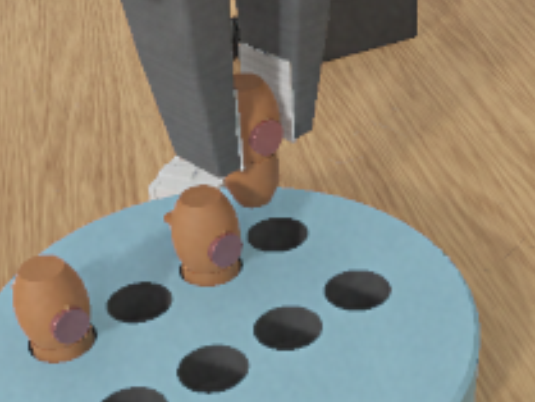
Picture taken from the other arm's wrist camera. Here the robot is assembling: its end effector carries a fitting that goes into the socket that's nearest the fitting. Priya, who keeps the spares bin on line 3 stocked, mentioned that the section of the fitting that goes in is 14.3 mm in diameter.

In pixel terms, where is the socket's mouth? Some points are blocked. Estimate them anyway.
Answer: (277, 234)

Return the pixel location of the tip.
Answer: (254, 198)

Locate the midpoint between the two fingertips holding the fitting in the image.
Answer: (244, 144)

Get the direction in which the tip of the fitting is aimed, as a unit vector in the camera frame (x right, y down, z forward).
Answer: [0.07, 0.73, 0.68]

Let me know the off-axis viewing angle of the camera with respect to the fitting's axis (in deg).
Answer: 58

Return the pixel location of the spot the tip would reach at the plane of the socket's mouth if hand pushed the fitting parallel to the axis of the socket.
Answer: (256, 223)

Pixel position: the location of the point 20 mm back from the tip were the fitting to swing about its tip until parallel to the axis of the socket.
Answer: (246, 128)

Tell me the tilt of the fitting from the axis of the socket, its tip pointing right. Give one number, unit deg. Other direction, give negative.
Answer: 0

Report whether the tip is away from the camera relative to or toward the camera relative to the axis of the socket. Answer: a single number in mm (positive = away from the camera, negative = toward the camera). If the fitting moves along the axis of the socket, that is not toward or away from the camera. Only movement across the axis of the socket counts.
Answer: 5.9

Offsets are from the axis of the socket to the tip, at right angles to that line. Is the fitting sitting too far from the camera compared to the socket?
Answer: Yes

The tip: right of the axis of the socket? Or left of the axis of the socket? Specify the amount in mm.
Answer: 5.2 mm left

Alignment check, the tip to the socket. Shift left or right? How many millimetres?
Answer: 5.2 mm right
